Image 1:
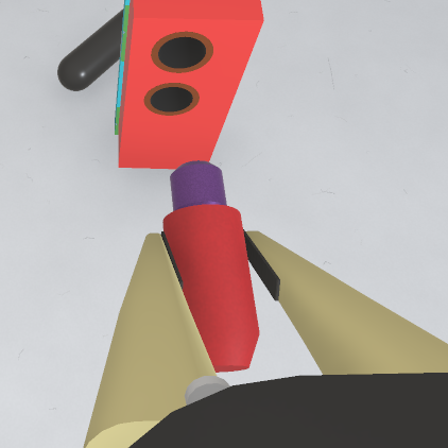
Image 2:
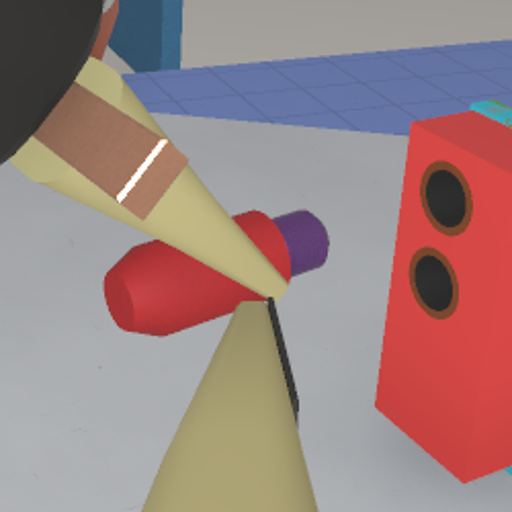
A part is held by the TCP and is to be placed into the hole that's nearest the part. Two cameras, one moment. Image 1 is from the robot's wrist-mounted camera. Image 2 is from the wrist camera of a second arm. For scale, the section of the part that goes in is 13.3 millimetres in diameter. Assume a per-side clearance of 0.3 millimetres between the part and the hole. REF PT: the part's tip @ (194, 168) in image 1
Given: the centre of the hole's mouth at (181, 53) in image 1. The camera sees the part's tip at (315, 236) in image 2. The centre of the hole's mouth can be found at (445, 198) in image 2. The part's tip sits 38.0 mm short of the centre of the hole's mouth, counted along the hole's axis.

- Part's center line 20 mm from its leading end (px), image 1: (204, 242)
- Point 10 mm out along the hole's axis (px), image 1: (183, 80)
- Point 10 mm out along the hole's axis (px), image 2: (412, 206)
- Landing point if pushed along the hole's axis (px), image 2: (449, 205)
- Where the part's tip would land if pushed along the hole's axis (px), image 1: (186, 55)
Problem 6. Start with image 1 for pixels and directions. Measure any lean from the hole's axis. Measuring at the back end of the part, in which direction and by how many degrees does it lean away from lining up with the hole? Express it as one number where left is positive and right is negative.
-3°
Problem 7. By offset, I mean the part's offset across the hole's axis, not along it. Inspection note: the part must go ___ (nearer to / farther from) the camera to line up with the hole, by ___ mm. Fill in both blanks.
Nearer to, 1 mm
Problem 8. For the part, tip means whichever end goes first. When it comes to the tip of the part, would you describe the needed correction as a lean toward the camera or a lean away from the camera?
Away
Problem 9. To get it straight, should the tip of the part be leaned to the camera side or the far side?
Lean it 3° to the far side.
